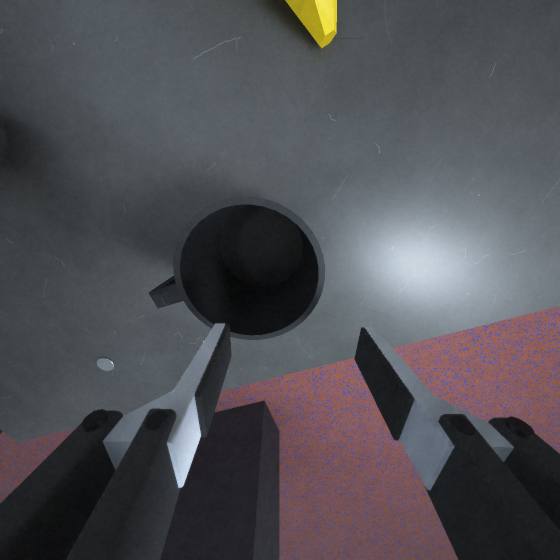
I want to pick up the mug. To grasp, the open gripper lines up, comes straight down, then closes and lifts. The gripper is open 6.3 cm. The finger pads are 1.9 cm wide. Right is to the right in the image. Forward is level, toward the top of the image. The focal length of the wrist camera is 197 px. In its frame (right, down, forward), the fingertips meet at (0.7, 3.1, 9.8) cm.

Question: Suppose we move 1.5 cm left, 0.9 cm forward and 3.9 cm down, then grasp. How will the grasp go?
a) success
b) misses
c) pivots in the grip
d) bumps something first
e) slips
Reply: d

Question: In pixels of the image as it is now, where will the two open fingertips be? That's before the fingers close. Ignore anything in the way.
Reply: (219, 291) and (314, 294)

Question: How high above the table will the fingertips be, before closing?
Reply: 6.0 cm

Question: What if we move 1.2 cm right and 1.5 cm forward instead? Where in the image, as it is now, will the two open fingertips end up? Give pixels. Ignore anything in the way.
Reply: (253, 313) and (386, 317)

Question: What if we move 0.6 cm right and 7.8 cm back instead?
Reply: (251, 441) and (349, 443)
